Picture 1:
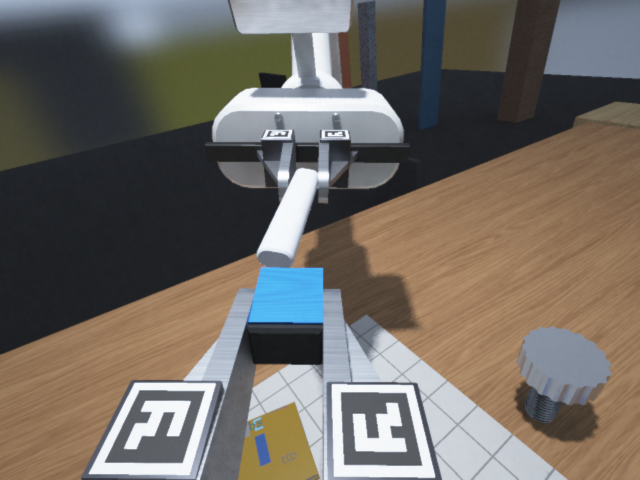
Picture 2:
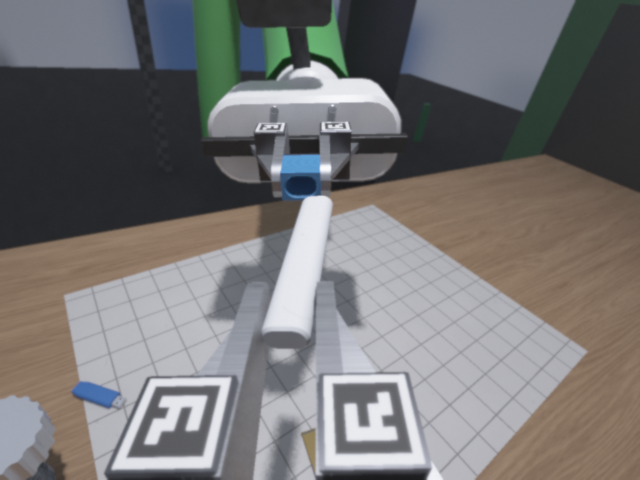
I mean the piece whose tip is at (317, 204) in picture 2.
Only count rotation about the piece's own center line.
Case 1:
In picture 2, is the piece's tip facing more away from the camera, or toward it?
Away

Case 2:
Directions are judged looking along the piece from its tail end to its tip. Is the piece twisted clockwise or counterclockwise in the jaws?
Counterclockwise

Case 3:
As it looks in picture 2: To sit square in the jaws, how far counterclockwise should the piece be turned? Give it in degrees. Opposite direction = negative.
-7

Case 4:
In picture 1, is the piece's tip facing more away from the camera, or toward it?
Toward

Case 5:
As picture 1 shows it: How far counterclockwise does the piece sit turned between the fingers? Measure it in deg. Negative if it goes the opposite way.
-7
